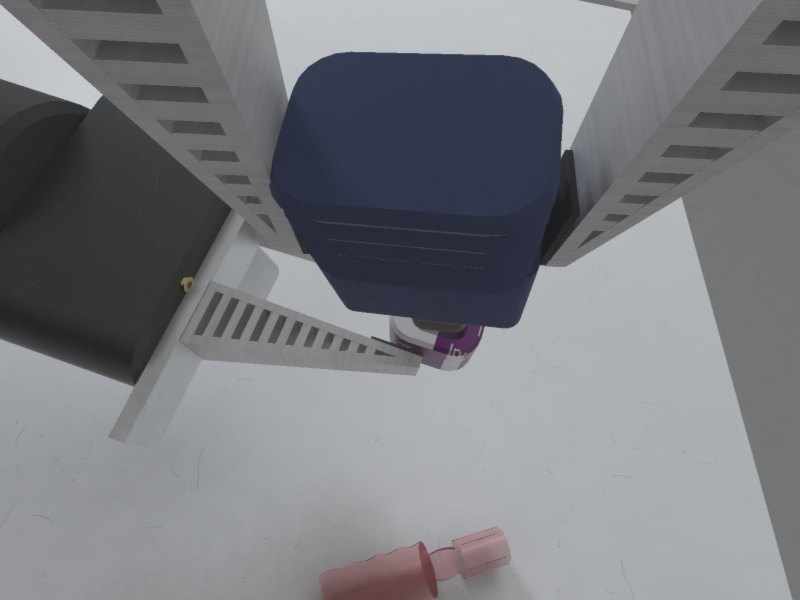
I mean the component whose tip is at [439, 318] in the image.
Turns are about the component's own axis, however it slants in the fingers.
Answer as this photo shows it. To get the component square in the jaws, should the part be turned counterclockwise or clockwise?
counterclockwise

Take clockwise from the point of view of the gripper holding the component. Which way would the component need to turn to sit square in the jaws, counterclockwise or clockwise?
counterclockwise

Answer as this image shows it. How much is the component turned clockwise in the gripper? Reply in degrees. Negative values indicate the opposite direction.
6
